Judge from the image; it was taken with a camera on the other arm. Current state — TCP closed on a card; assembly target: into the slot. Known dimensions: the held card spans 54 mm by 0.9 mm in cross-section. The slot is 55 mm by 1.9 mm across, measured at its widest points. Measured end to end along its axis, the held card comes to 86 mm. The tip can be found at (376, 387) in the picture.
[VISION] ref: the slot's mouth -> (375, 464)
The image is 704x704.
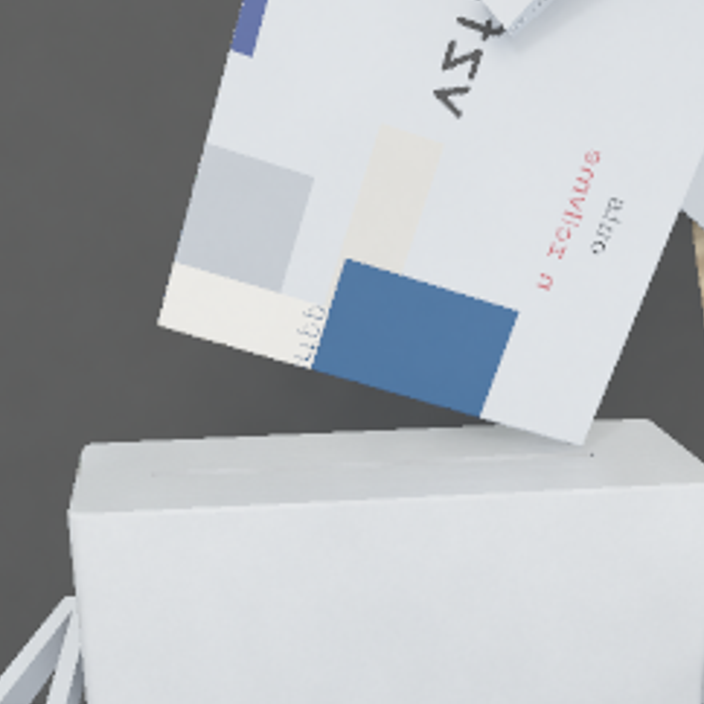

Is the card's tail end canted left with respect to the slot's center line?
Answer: no
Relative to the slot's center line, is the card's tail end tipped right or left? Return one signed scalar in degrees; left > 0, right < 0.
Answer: -19
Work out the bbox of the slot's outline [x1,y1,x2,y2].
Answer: [154, 451, 592, 476]
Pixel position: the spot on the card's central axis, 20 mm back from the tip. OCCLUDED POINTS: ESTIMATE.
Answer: (432, 223)
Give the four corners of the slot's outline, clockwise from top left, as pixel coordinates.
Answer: (154, 472), (588, 451), (592, 456), (154, 476)
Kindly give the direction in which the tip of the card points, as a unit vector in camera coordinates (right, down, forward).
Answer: [-0.30, 0.87, 0.40]
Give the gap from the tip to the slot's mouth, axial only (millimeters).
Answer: 9.7
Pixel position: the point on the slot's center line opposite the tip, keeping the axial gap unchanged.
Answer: (375, 386)
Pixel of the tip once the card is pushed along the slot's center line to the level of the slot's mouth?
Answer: (376, 465)
